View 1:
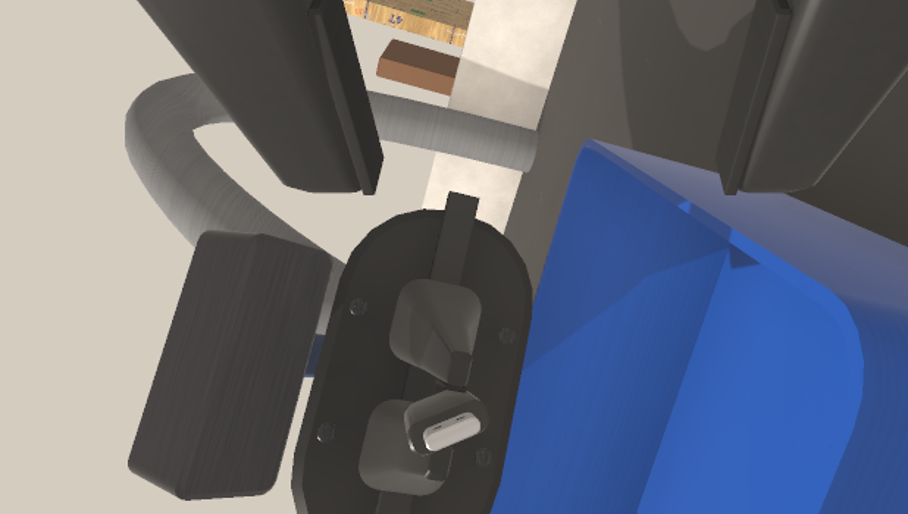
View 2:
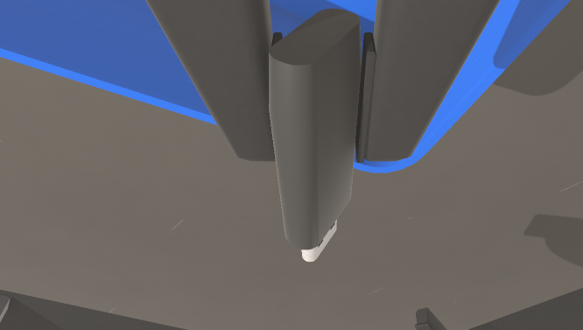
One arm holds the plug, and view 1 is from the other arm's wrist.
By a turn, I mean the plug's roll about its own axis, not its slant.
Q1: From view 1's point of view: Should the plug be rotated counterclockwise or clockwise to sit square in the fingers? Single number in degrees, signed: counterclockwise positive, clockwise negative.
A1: -31.0
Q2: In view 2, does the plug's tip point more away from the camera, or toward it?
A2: away
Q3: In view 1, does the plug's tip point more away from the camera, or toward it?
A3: toward
